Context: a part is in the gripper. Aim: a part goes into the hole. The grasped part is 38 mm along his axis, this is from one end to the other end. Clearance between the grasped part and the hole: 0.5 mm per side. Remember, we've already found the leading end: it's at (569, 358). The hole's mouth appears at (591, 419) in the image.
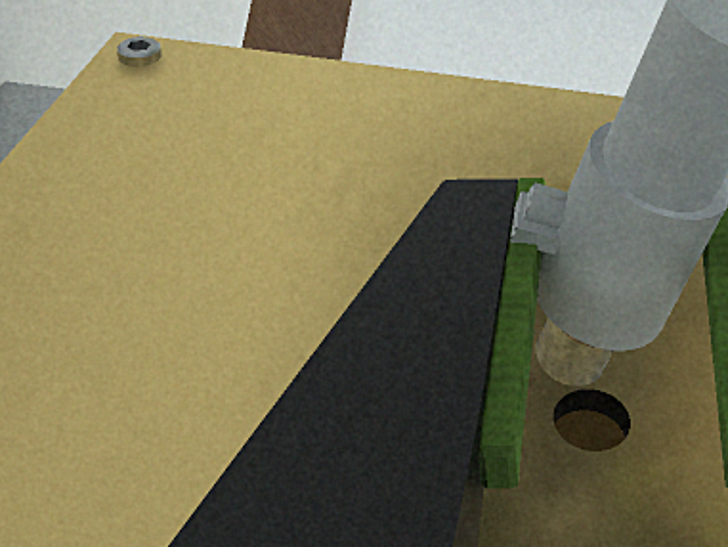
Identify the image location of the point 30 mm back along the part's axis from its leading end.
(691, 103)
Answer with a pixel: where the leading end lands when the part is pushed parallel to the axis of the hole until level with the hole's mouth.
(558, 420)
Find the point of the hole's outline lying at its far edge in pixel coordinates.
(596, 389)
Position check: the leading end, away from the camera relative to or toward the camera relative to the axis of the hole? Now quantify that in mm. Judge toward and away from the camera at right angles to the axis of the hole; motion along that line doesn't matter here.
Toward, 0.9 mm
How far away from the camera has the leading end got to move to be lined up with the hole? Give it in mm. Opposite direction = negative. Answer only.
+0.9
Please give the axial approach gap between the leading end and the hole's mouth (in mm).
8.4 mm
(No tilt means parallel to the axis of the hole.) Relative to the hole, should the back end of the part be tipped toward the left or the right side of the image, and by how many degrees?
Toward the left side, 11.8 degrees
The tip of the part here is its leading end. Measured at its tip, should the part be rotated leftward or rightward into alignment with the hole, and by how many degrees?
Rightward, 11.8°
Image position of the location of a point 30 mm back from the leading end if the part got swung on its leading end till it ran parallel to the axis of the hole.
(615, 83)
